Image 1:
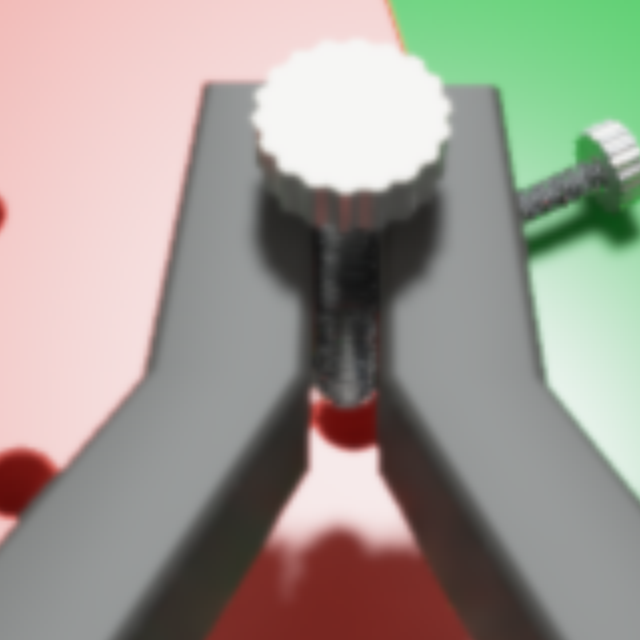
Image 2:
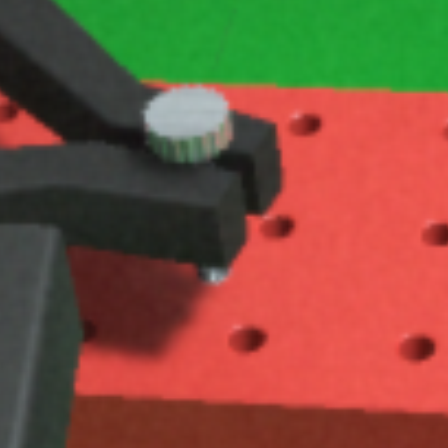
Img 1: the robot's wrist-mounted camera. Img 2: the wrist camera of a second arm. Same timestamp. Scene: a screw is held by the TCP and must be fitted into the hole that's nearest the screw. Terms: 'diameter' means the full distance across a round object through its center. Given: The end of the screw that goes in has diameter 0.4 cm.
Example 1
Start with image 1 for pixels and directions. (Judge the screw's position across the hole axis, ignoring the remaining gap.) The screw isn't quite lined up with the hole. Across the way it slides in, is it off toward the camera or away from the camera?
toward
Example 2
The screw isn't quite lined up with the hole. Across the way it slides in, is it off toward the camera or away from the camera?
toward
